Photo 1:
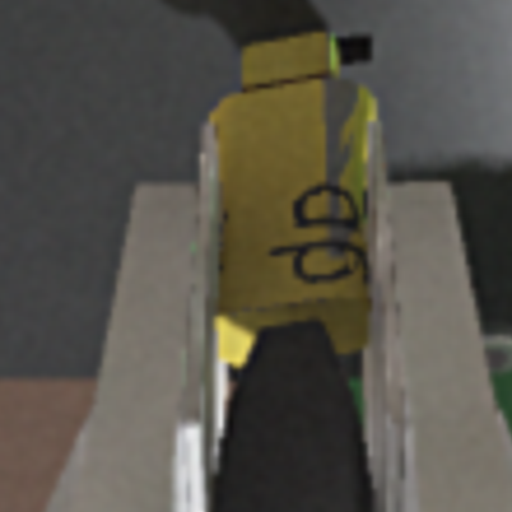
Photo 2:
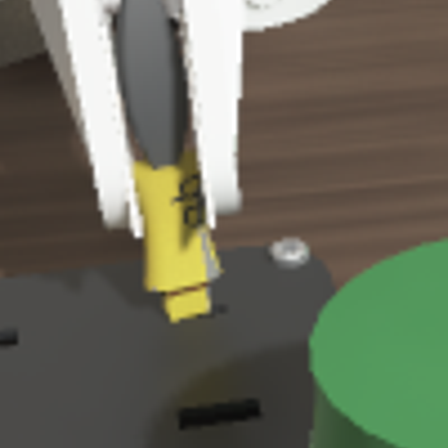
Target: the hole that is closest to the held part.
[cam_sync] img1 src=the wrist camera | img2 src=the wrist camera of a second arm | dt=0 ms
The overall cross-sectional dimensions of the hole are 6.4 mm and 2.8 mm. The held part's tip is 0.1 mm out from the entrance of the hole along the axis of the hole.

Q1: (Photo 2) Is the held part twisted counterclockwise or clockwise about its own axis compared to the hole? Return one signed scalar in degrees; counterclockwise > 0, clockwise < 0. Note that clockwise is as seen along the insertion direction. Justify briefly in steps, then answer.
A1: Across its tip, its midline runs from [168, 317] to [208, 306]
Matched to the hole, that would run from [167, 314] to [209, 309]
So it's rolled about 15° counterclockwise
Answer: 15
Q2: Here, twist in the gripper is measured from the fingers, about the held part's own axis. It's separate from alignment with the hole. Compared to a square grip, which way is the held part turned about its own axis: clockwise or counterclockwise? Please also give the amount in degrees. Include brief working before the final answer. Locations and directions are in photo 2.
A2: Across its tip, its midline runs from [168, 317] to [208, 306]
Square in the fingers, that would run from [167, 314] to [209, 309]
So it's rolled about 15° counterclockwise
Answer: 15° counterclockwise
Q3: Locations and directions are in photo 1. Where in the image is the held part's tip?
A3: [291, 50]
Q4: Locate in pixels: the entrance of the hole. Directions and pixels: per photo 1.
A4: [325, 50]
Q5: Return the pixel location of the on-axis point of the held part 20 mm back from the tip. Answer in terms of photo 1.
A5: [293, 283]
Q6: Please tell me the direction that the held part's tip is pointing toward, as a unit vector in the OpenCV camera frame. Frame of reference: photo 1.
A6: [0.00, -0.66, 0.75]
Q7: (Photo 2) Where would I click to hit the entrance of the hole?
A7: [204, 311]
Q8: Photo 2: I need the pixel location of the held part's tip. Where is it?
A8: [188, 311]
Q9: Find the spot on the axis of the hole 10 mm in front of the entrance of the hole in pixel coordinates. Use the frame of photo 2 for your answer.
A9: [195, 251]
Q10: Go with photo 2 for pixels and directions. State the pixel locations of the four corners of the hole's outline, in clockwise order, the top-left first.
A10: [181, 309], [225, 303], [226, 313], [183, 319]
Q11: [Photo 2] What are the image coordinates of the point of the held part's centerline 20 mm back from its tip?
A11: [169, 188]
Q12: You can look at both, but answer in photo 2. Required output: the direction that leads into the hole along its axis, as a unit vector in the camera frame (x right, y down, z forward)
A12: [0.06, 0.80, 0.60]
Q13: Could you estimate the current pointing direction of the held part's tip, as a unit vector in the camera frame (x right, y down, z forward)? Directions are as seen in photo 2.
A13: [0.06, 0.80, 0.60]
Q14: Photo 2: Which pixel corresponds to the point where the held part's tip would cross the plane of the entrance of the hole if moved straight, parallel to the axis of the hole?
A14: [188, 312]
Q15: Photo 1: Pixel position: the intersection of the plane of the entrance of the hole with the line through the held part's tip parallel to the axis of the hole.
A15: [291, 48]
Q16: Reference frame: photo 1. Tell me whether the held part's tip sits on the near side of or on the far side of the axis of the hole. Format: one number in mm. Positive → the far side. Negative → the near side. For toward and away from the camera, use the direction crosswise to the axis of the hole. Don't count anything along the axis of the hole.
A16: -0.2
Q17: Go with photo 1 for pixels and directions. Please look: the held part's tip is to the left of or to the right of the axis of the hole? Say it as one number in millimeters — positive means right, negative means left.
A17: -2.3
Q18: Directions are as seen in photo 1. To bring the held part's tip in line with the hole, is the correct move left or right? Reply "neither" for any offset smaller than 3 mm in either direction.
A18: neither
